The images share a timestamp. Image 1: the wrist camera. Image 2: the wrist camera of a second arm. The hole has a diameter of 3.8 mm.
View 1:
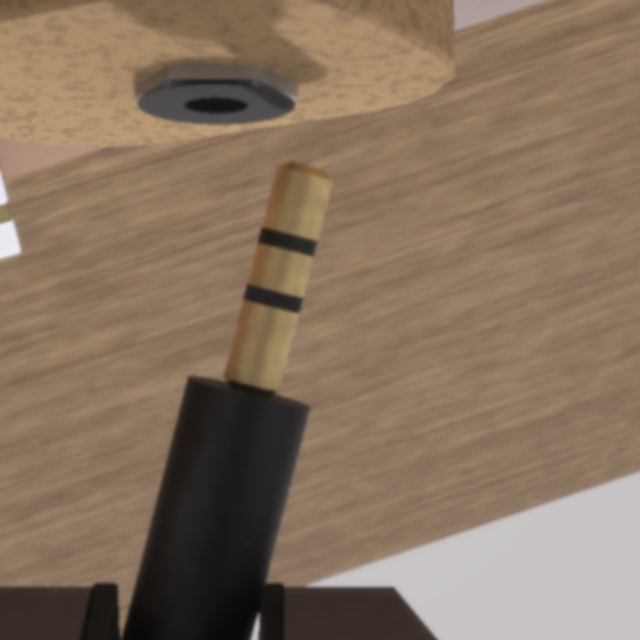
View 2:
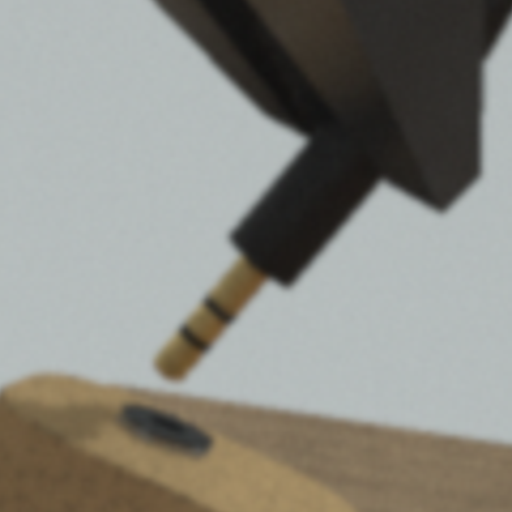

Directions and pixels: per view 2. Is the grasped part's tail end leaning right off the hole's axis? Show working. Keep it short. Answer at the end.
Tip at (164, 374)
20 mm back along its center line: (301, 212)
If it were straight, that would be at (246, 176)
The difference has a component of 64.3 px right
At about 10.9 px/mm, that's 64.3 / 10.9 = 5.9 mm
Its tail end leans asin(5.9 / 20) = 17° that way, so its tip points left
So: Yes

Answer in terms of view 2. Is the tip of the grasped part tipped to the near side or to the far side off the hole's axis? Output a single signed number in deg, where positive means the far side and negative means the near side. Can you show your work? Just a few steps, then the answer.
If it were straight, the grasped part would be seen about 78° from end-on
It's seen about 76° from end-on
Its tail end leans 78 - 76 = 2° to the near side, so its tip points to the far side
So: 2

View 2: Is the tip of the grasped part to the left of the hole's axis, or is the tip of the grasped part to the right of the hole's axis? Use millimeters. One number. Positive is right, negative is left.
-2.1

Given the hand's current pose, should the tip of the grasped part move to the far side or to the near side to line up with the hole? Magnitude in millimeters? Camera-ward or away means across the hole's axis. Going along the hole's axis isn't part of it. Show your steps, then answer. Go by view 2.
View 2: tip at (164, 374), hole at (167, 424)
View 1: tip at (306, 166), hole at (216, 104)
Let g be the gap along the axis, d the offset away from view 2's camera, and s the offset to the right in view 2
s ≈ -2.1 mm
In view 2 it looks 4.3 mm out along the axis: 0.97 g + 0.22 d = 4.3
In view 1 it looks 5.5 mm across the axis (right is positive): 0.71 d - 0.71 s = 5.5
Solving: g = 3.2 mm, d = 5.6 mm
So: 5.6 mm to the near side
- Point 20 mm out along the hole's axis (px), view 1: (214, 444)
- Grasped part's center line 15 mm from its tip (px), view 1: (245, 407)
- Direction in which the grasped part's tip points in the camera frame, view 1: [0.25, -0.97, -0.02]
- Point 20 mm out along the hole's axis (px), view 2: (251, 225)
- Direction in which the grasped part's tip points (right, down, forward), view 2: [-0.61, 0.72, 0.33]
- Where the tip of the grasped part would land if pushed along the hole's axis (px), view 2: (152, 403)
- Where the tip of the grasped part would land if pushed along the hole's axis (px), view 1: (306, 116)

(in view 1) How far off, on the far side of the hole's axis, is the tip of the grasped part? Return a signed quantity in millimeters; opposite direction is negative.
2.6
